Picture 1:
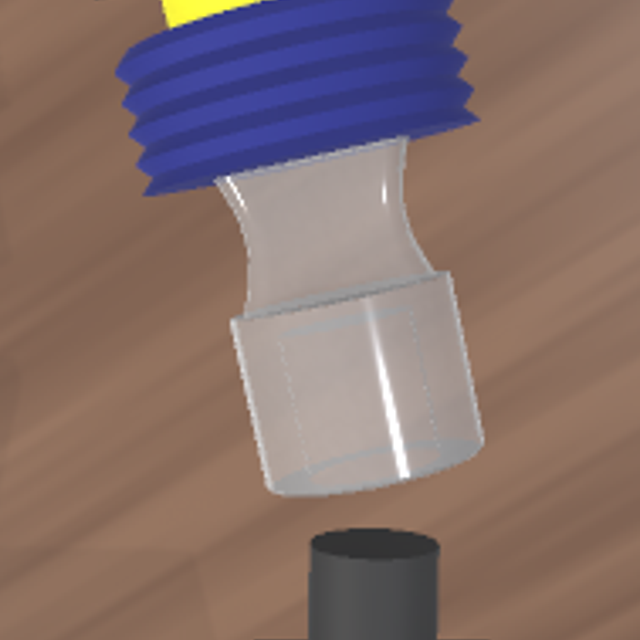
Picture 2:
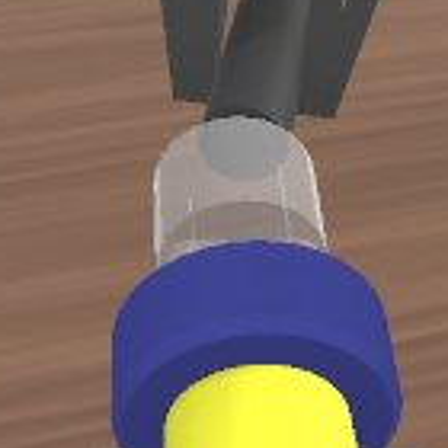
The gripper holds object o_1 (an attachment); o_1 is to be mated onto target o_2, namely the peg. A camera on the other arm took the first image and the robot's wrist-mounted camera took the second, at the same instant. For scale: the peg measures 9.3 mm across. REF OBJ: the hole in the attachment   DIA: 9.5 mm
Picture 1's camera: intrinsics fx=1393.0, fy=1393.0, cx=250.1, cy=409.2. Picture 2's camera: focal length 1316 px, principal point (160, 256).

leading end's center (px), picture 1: (375, 466)
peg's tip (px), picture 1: (374, 543)
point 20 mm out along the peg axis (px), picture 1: (378, 263)
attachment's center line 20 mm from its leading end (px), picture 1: (316, 188)
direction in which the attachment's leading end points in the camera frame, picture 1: [0.22, 0.97, 0.13]
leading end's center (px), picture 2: (233, 179)
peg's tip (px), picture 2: (242, 145)
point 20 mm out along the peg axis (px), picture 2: (209, 275)
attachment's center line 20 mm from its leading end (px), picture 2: (247, 324)
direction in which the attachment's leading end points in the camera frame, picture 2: [-0.02, -0.68, 0.73]
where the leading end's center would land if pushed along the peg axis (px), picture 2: (242, 145)
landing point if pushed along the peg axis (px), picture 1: (374, 543)
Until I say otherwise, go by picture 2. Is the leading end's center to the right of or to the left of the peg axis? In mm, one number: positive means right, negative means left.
0.0
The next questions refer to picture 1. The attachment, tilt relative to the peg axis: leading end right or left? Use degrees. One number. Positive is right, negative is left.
13
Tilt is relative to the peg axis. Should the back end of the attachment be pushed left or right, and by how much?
Right, 13°
